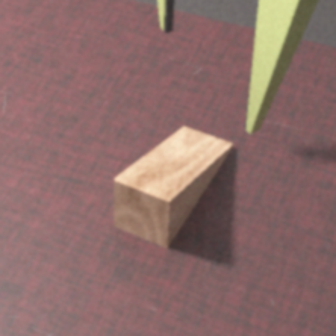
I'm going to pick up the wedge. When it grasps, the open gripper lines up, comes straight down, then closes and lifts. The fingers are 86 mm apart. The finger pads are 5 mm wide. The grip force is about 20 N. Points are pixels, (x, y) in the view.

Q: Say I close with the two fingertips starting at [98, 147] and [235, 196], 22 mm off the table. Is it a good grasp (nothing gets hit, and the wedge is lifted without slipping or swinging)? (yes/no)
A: yes
